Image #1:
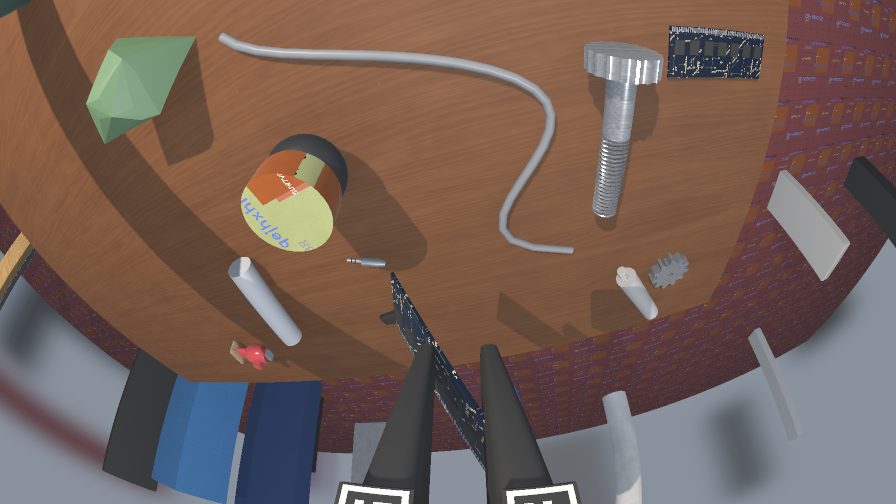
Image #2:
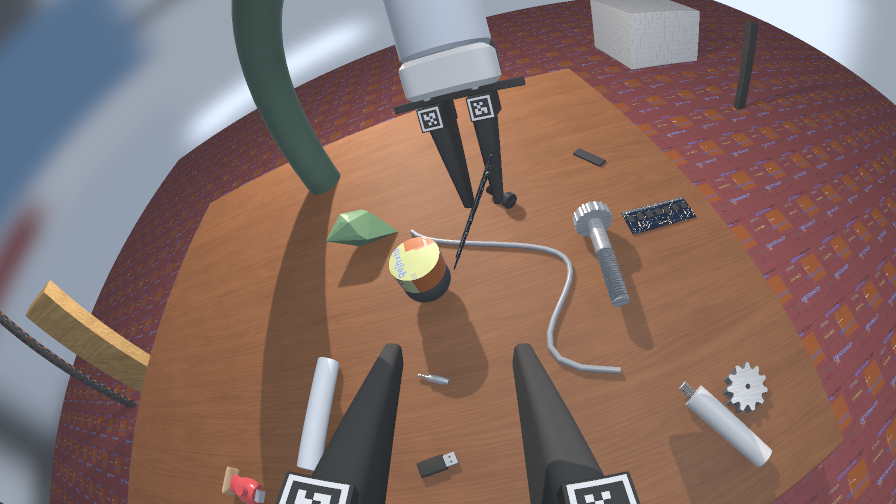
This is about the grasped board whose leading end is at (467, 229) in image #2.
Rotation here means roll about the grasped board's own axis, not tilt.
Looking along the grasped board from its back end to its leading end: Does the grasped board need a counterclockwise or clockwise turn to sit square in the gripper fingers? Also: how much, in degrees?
30 degrees clockwise
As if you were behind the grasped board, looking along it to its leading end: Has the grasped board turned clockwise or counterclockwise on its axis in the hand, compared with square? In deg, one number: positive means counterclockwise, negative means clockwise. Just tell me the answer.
30
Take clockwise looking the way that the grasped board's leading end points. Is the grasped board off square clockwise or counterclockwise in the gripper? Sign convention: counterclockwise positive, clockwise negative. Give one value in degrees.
30
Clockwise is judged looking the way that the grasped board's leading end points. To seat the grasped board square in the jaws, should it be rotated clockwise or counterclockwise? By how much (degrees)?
30 degrees clockwise
